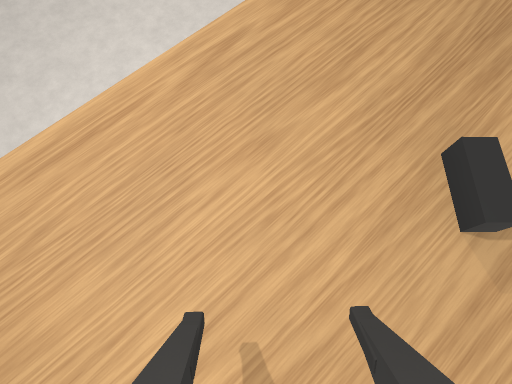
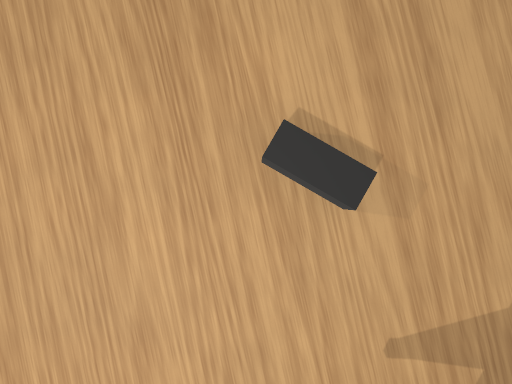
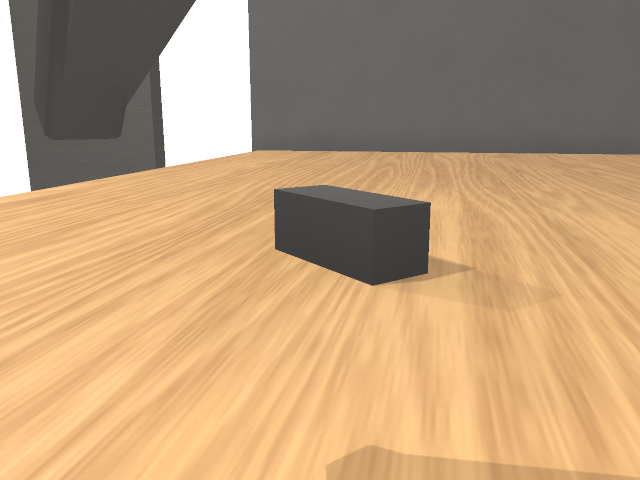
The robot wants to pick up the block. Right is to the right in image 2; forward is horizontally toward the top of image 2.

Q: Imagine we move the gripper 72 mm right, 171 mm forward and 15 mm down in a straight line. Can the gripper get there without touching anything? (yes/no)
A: yes
